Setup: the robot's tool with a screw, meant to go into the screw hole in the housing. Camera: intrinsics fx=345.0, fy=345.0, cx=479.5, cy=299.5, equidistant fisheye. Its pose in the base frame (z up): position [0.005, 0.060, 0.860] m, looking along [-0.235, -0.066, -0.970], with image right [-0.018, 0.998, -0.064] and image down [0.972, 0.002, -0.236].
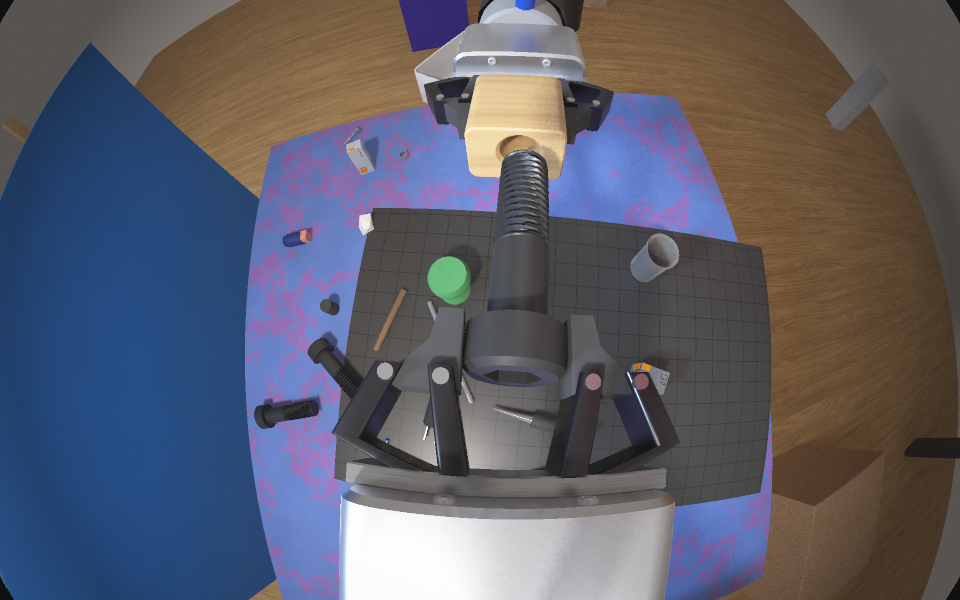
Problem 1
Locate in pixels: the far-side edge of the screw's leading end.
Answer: [523, 180]
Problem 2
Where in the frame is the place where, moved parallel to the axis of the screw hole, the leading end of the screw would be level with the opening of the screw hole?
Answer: [525, 125]
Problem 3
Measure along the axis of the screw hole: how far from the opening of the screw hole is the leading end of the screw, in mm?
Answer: 28.1 mm
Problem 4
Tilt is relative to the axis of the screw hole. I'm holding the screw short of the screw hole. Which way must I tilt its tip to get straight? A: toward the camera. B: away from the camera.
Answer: A
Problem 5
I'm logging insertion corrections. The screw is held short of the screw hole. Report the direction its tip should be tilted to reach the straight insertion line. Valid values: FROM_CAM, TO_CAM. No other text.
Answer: TO_CAM
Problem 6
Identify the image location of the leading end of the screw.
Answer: [524, 165]
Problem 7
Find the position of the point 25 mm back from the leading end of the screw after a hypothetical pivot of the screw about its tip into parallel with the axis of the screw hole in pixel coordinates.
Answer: [522, 212]
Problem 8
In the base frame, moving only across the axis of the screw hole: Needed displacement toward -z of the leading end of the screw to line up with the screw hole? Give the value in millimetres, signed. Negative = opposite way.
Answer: +18.4
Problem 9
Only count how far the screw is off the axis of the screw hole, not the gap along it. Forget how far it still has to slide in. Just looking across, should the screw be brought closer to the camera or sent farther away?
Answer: farther away
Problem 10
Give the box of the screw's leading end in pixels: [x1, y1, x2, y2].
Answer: [503, 149, 545, 180]
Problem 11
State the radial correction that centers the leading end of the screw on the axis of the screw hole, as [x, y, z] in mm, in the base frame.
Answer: [2.7, -2.5, -18.4]
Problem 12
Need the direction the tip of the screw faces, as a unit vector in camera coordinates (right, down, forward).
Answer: [0.10, -0.90, 0.43]
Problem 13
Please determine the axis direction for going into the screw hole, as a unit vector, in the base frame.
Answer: [-0.98, 0.07, -0.16]
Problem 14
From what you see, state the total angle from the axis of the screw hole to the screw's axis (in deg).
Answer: 3
